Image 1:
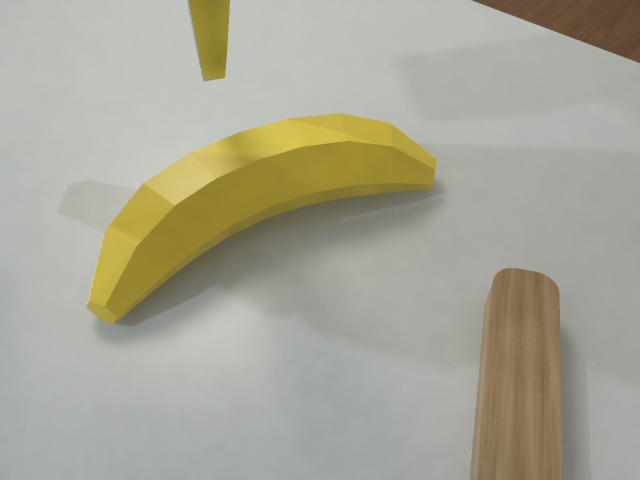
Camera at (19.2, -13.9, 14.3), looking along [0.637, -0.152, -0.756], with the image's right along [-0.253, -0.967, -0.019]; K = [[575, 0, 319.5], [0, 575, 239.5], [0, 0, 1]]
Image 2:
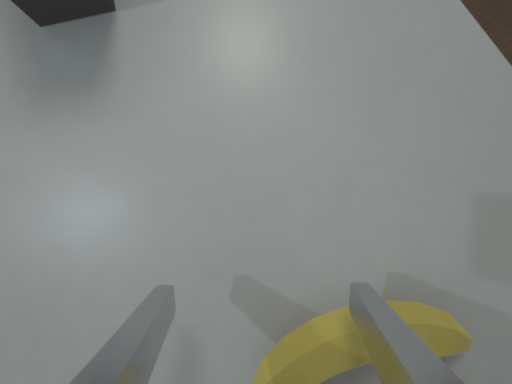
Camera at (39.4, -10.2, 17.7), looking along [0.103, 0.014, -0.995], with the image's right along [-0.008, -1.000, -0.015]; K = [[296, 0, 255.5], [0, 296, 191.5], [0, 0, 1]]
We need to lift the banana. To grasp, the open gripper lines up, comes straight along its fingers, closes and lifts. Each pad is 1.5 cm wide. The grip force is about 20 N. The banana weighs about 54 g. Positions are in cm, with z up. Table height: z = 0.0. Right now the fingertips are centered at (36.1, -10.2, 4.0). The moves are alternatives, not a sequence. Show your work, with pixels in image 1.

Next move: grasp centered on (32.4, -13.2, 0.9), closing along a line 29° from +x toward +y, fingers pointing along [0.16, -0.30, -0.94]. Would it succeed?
Open fingertips: (138, 159) and (282, 287)
Their height above the table: 0.9 cm
Way in: clear.
The fingers overlap it by 1.9 cm from their tips.
Width at the pads: 2.9 cm
Once gripped, the pads press on it head-on.
Weight: about 54 g
Center of mass: (259, 187)
The pads can hold that.
Answer: Yes

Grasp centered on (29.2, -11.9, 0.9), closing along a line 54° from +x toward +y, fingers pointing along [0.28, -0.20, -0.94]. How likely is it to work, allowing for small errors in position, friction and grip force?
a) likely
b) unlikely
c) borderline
Open fingertips: (58, 268) and (298, 350)
Their height above the table: 0.9 cm
Way in: clear.
The fingers overlap it by 0.6 cm from their tips.
They meet a corner or a slope.
That's too steep for friction to hold.
Answer: b
